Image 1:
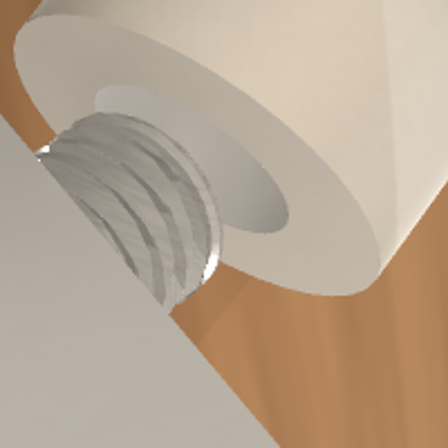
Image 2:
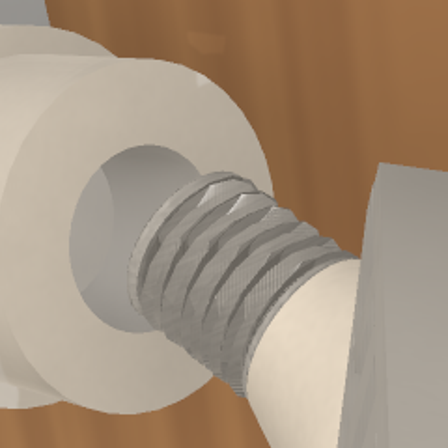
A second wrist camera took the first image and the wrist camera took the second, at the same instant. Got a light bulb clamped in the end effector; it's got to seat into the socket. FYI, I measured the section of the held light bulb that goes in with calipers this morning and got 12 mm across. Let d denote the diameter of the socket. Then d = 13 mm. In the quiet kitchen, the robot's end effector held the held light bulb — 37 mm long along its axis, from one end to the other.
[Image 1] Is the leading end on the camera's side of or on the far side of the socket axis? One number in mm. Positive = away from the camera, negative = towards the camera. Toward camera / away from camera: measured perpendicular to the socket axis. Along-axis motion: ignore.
0.2
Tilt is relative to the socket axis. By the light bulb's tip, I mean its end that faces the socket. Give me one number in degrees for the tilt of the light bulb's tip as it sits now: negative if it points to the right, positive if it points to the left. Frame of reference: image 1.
-12°
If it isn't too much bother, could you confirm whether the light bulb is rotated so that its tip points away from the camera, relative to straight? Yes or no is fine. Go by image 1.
Yes
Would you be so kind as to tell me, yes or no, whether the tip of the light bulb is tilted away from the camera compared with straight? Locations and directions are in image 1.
Yes
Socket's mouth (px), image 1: (189, 160)
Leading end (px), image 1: (142, 202)
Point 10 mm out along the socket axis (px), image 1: (87, 296)
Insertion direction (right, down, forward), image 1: [0.61, -0.78, 0.16]
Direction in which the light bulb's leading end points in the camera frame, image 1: [0.72, -0.49, 0.49]
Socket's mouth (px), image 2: (146, 239)
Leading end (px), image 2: (188, 243)
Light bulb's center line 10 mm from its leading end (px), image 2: (292, 322)
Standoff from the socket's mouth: 3.6 mm
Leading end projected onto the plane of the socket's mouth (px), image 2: (154, 238)
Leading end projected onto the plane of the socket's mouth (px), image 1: (178, 154)
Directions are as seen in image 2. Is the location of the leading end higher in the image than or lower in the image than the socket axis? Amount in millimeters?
Higher, 0.2 mm
